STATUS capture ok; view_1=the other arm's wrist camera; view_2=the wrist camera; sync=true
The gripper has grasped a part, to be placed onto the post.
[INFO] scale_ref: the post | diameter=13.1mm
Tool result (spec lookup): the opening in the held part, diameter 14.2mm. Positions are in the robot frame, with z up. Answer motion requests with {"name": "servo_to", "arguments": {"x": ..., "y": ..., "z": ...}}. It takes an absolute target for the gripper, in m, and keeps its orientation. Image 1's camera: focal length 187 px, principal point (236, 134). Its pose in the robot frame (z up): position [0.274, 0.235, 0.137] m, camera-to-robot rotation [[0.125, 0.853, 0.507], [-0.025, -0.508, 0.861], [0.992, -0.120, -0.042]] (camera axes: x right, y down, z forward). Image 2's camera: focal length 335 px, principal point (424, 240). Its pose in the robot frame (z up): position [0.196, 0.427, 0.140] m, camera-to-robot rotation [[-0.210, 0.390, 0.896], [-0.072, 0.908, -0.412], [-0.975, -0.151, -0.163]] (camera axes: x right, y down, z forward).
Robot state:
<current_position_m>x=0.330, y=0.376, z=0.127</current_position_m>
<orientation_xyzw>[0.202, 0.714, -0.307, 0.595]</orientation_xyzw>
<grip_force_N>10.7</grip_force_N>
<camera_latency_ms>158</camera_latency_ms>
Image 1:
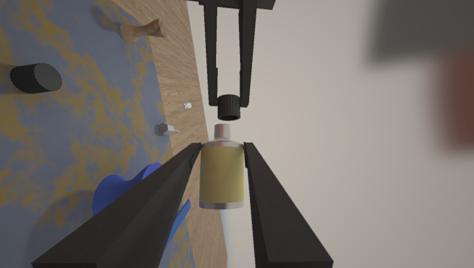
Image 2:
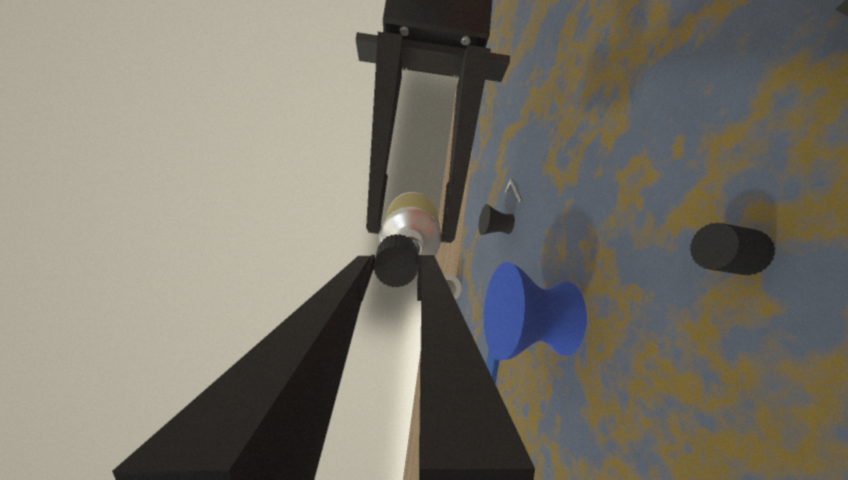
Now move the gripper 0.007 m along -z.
{"name": "servo_to", "arguments": {"x": 0.330, "y": 0.376, "z": 0.120}}

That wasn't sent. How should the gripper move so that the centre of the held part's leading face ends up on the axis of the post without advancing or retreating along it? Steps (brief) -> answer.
Now at x=0.330, y=0.376, z=0.127
Move by x=-0.001, y=0.000, z=-0.005
x: 0.330 - 0.001 = 0.329
y: 0.376 + 0.000 = 0.376
z: 0.127 - 0.005 = 0.122
Answer: {"name": "servo_to", "arguments": {"x": 0.329, "y": 0.376, "z": 0.122}}
